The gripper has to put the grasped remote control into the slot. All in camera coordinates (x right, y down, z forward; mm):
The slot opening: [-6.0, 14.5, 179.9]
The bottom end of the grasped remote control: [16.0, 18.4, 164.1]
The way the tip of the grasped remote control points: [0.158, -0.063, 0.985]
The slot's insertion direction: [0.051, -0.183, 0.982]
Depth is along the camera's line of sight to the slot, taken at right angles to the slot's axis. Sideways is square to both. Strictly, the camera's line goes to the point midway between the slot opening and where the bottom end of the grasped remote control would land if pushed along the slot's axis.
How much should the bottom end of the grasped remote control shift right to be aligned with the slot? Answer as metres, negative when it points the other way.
-0.023

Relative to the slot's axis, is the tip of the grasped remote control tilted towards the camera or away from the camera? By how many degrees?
away, 6°

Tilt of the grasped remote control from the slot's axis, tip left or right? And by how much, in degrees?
right, 7°
